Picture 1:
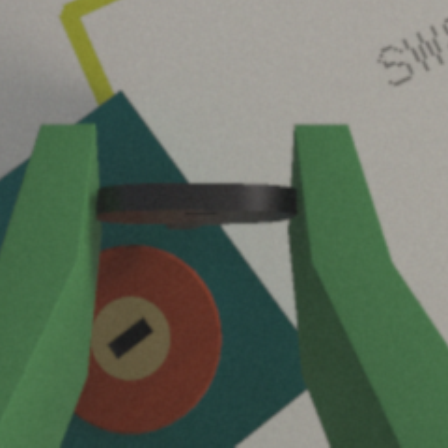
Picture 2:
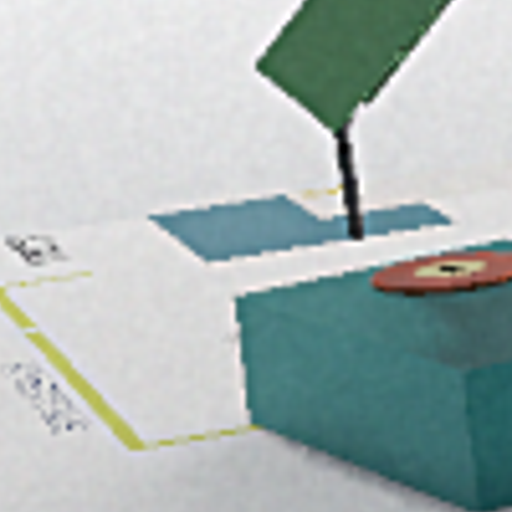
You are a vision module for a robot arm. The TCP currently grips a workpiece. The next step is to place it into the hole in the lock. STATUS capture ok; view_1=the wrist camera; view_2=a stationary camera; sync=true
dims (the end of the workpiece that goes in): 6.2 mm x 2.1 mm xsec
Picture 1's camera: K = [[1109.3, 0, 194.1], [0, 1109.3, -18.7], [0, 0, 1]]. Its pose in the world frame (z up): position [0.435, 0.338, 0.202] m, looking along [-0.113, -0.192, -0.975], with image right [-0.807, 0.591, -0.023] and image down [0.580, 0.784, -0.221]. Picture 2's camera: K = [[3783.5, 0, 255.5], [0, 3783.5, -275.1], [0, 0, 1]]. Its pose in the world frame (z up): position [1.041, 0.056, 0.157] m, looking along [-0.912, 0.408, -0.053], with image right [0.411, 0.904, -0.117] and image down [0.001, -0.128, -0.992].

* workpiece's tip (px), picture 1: (174, 222)
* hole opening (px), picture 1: (130, 338)
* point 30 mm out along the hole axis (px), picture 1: (111, 359)
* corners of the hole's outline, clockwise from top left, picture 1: (106, 344), (143, 316), (154, 331), (117, 359)
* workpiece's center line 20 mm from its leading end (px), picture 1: (186, 212)
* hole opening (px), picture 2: (450, 269)
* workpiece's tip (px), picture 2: (357, 240)
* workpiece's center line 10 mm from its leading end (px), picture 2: (348, 184)
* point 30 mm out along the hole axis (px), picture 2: (430, 99)
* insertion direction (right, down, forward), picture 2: [0.12, 0.99, 0.05]
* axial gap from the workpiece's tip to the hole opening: 4.9 mm
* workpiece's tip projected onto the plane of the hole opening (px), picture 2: (360, 267)
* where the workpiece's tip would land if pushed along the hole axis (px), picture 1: (176, 223)
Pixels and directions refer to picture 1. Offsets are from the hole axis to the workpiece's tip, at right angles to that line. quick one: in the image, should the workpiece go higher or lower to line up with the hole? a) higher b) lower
b
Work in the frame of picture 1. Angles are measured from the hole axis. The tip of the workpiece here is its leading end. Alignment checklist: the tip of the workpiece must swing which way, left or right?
right
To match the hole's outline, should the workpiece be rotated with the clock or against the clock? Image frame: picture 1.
against
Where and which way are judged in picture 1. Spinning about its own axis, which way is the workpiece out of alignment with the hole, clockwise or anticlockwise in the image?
It's out clockwise.
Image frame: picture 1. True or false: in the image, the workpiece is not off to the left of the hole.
True
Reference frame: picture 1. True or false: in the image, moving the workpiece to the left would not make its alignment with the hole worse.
True
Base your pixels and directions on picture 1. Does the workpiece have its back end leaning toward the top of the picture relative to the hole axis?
yes
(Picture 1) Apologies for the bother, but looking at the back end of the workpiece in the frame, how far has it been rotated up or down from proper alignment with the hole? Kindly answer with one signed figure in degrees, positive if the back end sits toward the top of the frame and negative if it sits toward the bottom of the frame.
+3°
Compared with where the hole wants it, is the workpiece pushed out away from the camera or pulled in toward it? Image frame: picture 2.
Pushed out
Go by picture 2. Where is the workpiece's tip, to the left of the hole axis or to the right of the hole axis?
left
